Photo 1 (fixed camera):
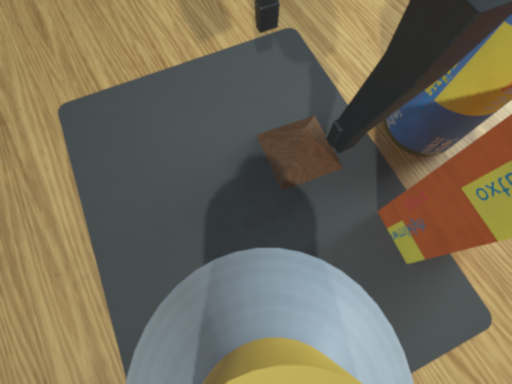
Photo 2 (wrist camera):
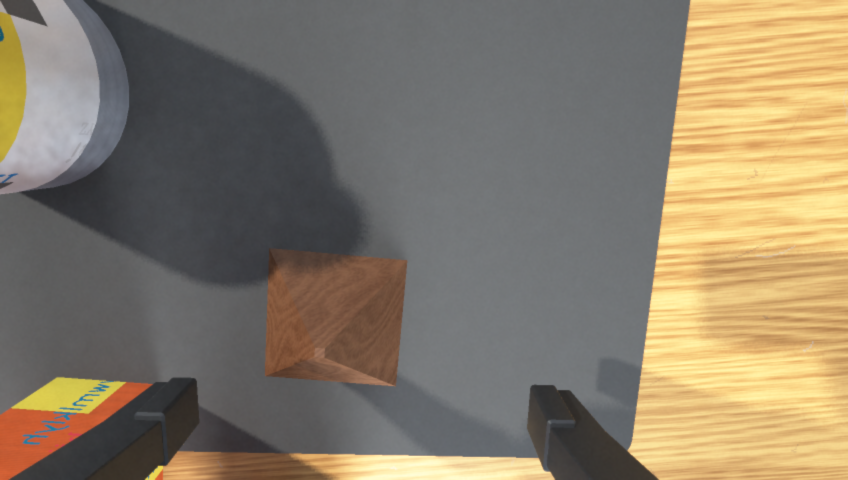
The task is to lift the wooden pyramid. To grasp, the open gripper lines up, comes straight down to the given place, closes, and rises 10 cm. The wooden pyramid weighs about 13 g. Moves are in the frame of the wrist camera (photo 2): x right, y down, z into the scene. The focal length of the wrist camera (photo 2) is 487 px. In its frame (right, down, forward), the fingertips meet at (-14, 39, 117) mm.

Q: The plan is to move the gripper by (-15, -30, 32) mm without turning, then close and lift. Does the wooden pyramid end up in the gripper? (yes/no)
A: no
